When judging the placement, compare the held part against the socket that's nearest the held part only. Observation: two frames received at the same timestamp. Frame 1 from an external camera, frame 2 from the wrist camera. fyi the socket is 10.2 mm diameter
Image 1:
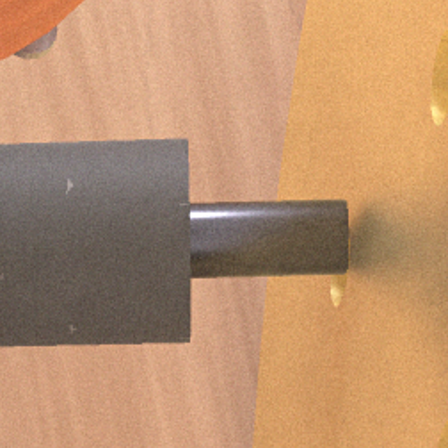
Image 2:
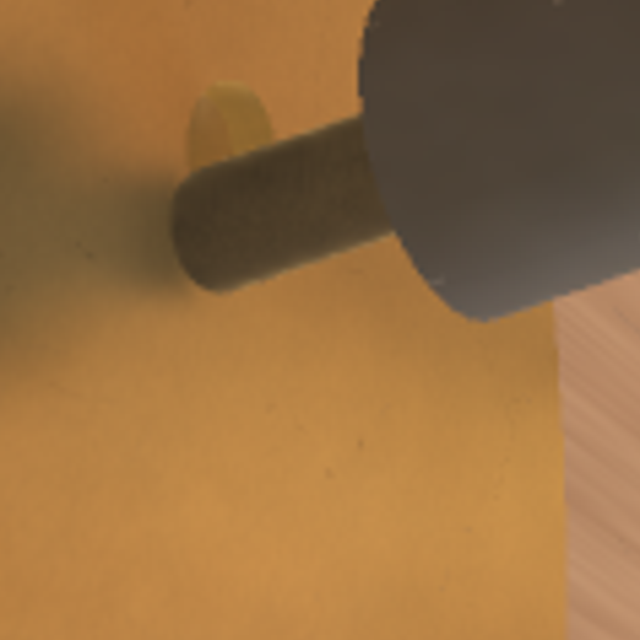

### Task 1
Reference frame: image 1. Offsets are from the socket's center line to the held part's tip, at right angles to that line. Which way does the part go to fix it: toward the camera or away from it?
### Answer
Away from the camera, 7 mm.

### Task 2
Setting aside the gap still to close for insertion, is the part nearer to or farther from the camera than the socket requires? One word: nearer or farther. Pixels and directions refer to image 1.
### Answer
nearer

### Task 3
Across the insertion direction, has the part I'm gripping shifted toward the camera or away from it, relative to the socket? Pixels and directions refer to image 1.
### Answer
It has shifted toward the camera.

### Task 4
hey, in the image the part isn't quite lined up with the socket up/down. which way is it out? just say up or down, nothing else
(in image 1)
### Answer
up

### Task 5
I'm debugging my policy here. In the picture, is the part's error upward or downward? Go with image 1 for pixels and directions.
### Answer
Upward

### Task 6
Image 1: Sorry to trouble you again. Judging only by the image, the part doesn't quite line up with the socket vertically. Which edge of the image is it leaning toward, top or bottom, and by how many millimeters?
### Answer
Top, 3 mm

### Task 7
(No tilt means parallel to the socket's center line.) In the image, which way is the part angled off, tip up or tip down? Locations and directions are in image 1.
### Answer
Tip up

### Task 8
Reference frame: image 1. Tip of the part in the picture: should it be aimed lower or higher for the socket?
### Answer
lower

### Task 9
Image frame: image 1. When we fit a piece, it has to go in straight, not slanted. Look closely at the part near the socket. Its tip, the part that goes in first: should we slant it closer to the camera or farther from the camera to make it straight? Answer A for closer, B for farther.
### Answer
B

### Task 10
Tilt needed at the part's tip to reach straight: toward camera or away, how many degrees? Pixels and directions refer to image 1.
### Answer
Away, 8°
